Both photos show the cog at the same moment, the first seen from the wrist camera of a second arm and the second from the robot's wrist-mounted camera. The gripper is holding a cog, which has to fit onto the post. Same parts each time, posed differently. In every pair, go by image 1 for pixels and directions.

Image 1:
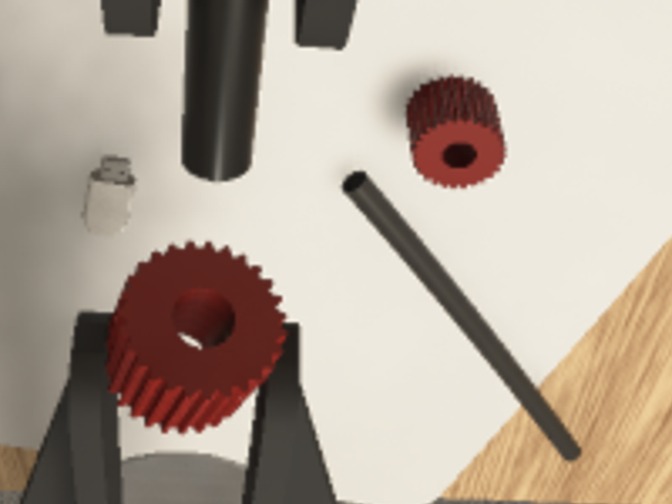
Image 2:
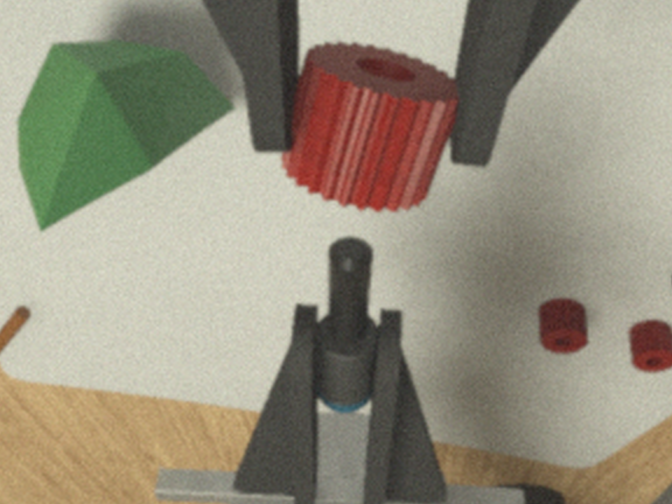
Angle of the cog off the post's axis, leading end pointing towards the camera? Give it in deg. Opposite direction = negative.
18
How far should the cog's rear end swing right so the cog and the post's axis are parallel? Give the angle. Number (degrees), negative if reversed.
11
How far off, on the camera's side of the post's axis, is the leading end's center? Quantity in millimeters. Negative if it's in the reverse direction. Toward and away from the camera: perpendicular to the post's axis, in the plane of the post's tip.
4

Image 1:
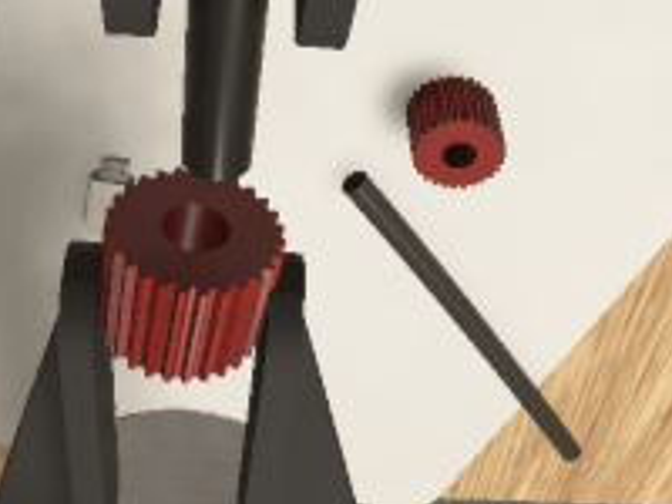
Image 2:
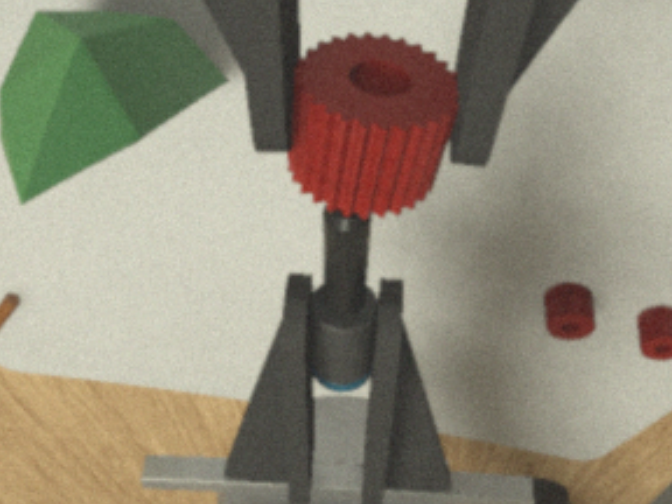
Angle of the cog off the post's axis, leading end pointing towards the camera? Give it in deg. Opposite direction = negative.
0
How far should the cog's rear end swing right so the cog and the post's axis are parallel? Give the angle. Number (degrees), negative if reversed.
6

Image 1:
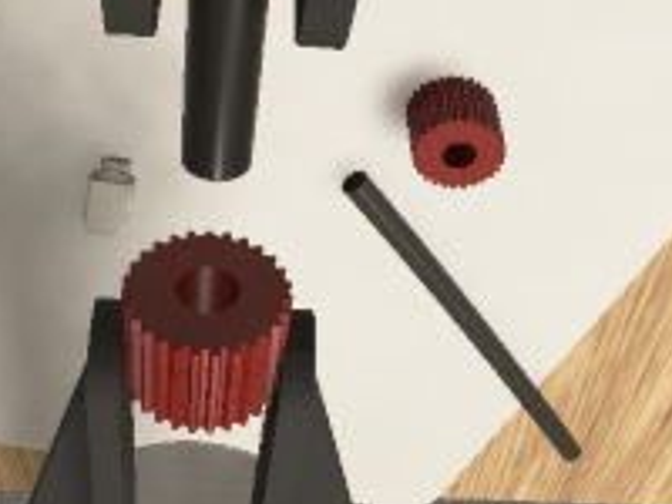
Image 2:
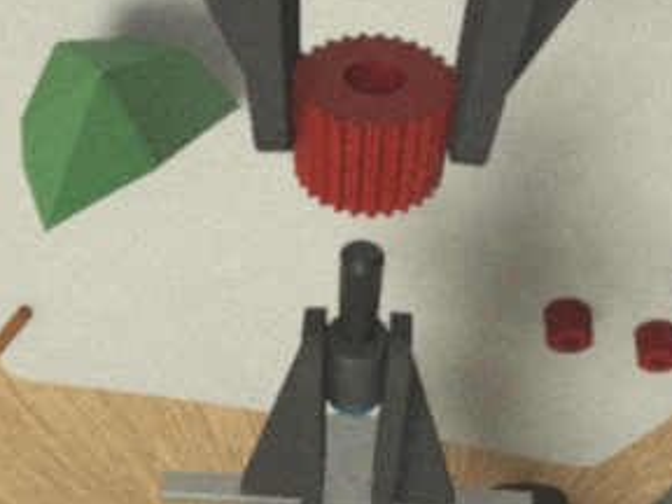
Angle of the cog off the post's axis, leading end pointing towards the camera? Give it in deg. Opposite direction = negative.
0
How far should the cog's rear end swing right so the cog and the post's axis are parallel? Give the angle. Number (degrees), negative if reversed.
0
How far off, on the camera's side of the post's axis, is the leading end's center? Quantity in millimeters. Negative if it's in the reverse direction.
0

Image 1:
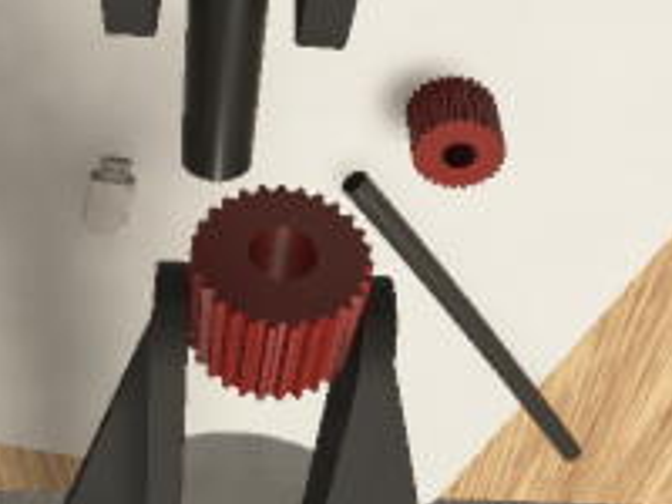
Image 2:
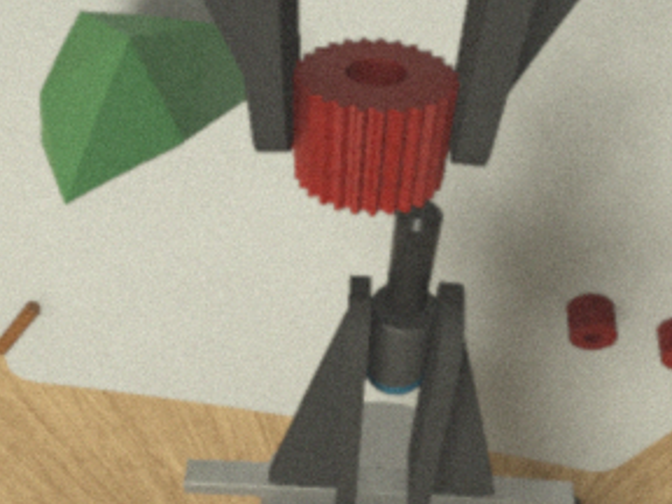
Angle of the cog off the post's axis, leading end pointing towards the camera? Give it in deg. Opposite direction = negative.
7
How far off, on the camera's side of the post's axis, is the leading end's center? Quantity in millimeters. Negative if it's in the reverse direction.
3

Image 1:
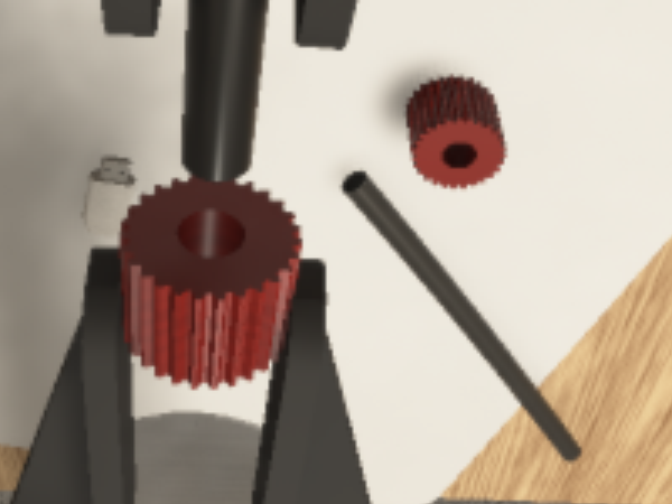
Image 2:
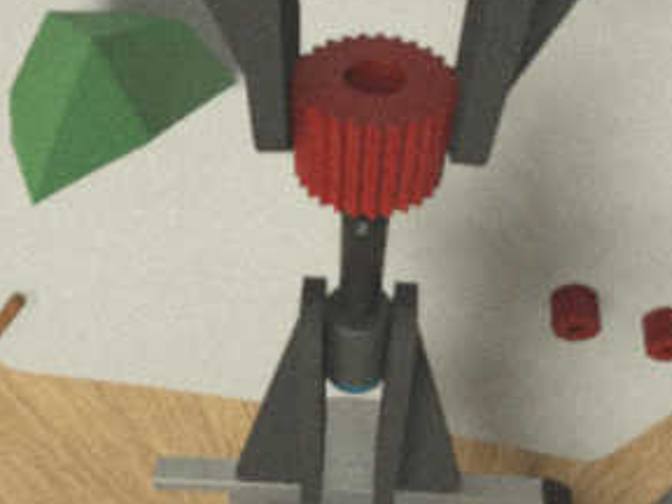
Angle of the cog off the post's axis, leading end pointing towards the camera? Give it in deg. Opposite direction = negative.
0
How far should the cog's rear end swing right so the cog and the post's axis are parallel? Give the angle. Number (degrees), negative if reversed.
0
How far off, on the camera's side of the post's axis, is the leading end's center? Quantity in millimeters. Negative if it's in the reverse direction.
0

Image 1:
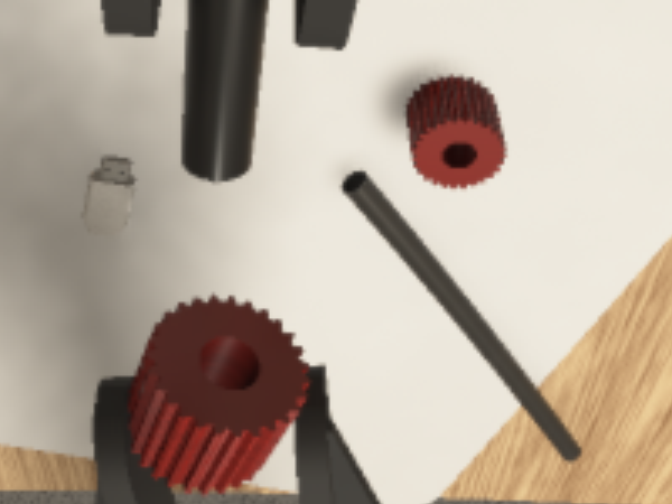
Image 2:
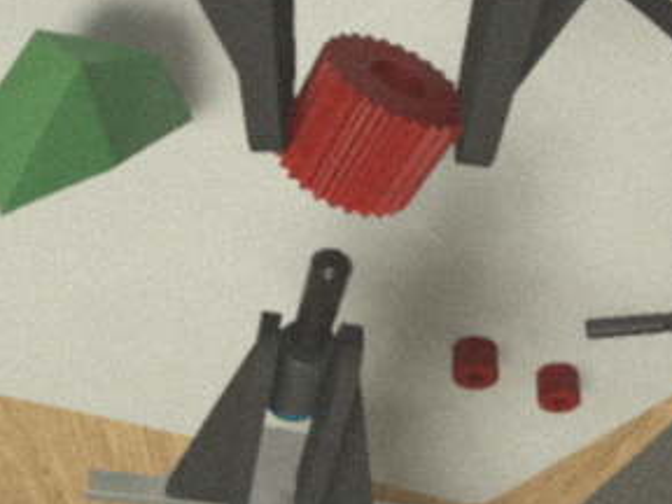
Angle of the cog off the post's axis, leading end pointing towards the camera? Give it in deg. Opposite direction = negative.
4
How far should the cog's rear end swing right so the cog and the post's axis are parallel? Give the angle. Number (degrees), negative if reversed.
12
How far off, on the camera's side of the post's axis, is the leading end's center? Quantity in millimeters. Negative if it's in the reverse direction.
7
